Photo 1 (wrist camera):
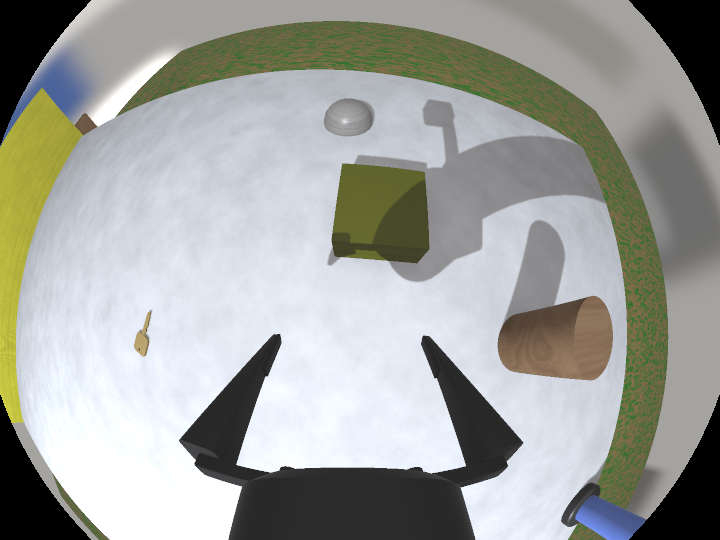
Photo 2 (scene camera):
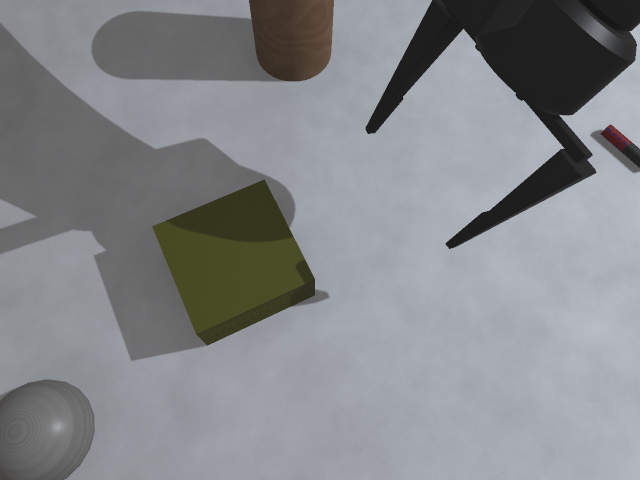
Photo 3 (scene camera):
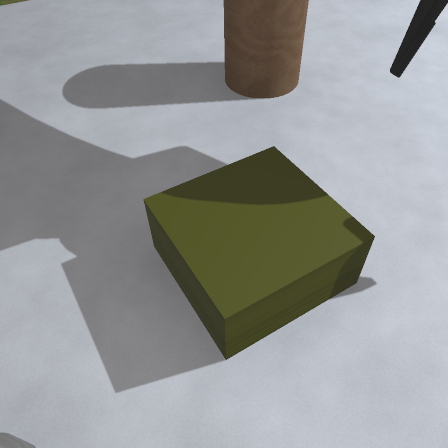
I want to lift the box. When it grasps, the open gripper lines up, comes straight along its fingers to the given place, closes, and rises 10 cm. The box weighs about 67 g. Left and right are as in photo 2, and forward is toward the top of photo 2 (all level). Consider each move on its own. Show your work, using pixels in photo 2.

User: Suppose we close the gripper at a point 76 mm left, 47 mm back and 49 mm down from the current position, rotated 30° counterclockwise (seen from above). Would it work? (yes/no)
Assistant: Open fingertips: [237, 247] and [347, 310]
Their height above the table: 19 mm
Way in: a finger hits the box at [247, 215].
Answer: no

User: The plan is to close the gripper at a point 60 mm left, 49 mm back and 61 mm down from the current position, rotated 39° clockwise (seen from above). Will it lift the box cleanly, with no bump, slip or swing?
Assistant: Open fingertips: [304, 348] and [324, 228]
Their height above the table: 7 mm
Way in: clear.
The fingers overlap it by 5 mm from their tips.
They meet a corner or a slope.
That's too steep for friction to hold.
Answer: No

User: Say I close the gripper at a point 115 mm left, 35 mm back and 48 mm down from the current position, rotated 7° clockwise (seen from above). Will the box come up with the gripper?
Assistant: Open fingertips: [214, 207] and [258, 318]
Their height above the table: 20 mm
Way in: clear.
The fingers overlap it by 27 mm from their tips.
Width at the pads: 82 mm
Once gripped, the pads press on it head-on.
Weight: about 67 g
Center of mass: [236, 262]
The pads can hold that.
Answer: Yes.

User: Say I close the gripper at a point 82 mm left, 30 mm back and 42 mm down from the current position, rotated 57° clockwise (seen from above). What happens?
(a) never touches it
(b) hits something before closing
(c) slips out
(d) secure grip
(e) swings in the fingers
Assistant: Open fingertips: [251, 307] and [313, 199]
Their height above the table: 26 mm
Way in: a finger hits the box at [256, 306].
Answer: b

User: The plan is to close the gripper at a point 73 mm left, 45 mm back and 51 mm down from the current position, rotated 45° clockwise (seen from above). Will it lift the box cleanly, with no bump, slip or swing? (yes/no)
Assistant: Open fingertips: [276, 337] and [313, 219]
Their height above the table: 17 mm
Way in: clear.
The fingers overlap it by 27 mm from their tips.
They meet a corner or a slope.
That's too steep for friction to hold.
Answer: no

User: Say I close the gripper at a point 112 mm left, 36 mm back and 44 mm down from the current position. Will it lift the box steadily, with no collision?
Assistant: Open fingertips: [211, 209] and [269, 315]
Their height above the table: 24 mm
Way in: clear.
The fingers overlap it by 22 mm from their tips.
Width at the pads: 82 mm
Once gripped, the pads press on it about 5° from head-on.
Weight: about 67 g
Center of mass: [236, 262]
The pads can hold that.
Answer: Yes.
